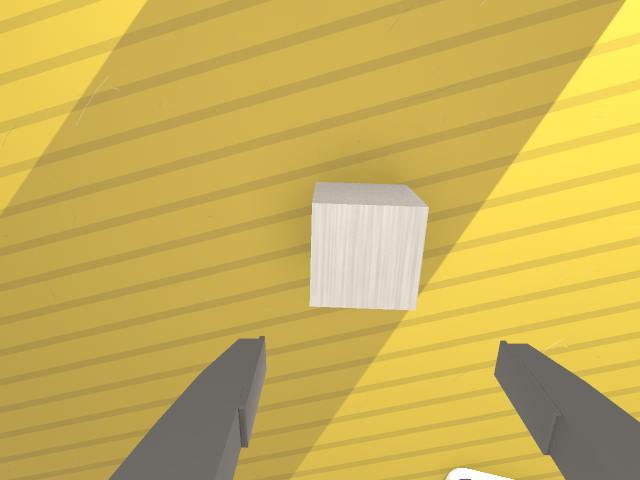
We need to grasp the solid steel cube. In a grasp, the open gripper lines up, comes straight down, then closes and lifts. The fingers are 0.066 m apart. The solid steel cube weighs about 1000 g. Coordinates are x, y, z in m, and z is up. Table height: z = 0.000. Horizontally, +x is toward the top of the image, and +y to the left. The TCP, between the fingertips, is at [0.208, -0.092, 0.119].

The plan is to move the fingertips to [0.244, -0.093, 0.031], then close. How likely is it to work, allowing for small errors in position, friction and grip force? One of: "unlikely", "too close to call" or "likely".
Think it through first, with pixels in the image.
Open fingertips: [293, 177] and [433, 178]
Their height above the table: 0.031 m
Way in: clear.
Between the pads: nothing. They close 0.002 m to the side of it.
Answer: unlikely
